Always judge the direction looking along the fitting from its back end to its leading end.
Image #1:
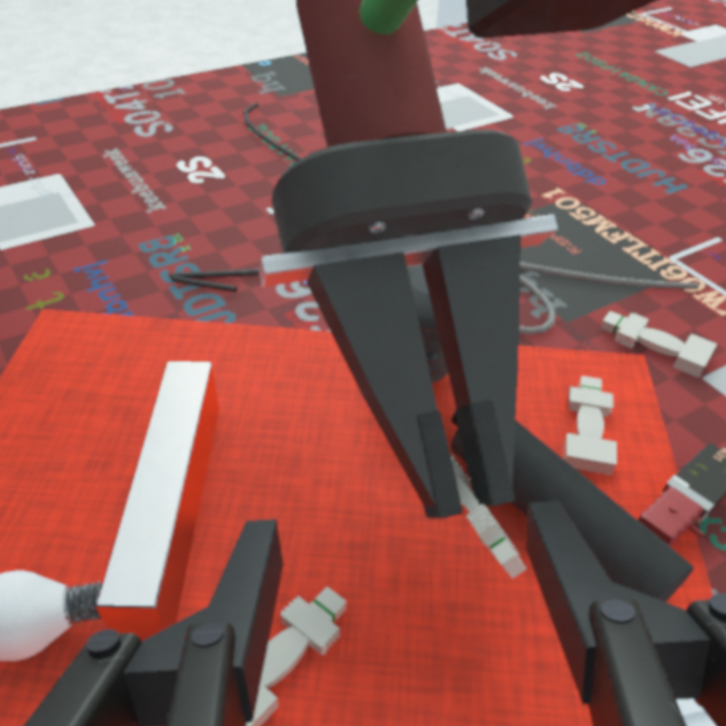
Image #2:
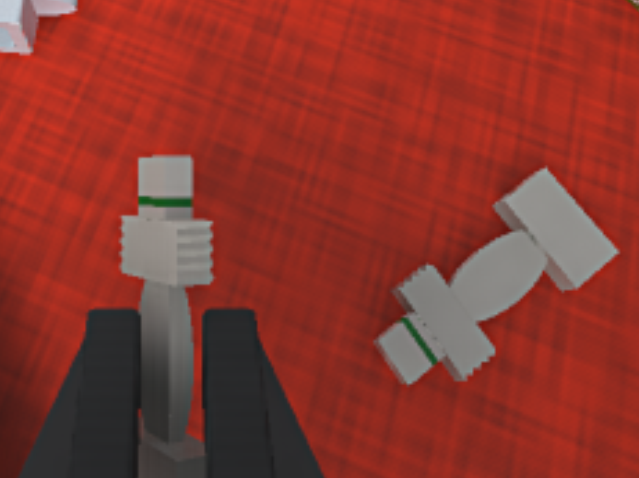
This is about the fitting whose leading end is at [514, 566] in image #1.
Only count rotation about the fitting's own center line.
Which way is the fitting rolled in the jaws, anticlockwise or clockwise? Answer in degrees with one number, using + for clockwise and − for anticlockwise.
+30
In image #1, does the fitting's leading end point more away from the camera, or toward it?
toward
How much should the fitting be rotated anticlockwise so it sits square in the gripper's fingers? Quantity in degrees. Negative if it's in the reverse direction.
+30
